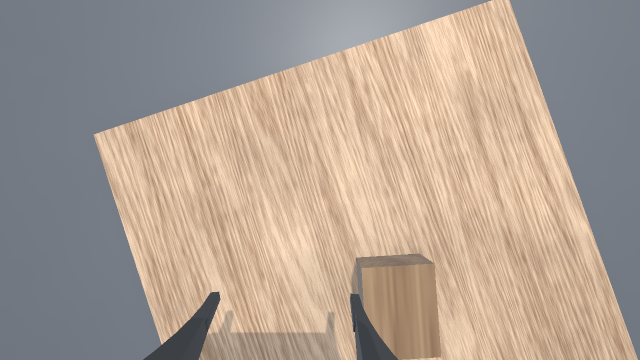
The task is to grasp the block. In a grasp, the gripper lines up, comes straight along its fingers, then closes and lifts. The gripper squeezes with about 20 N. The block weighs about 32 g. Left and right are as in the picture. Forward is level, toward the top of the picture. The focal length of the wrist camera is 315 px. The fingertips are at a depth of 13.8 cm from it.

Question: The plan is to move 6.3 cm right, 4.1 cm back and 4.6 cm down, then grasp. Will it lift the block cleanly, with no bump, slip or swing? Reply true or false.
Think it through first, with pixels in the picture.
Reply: Open fingertips: (353, 340) and (451, 341)
Their height above the table: 1.6 cm
Way in: clear.
The fingers overlap it by 1.2 cm from their tips.
Width at the pads: 4.0 cm
Once gripped, the pads press on it head-on.
Weight: about 32 g
Center of mass: (395, 303)
The pads can hold that.
Answer: true
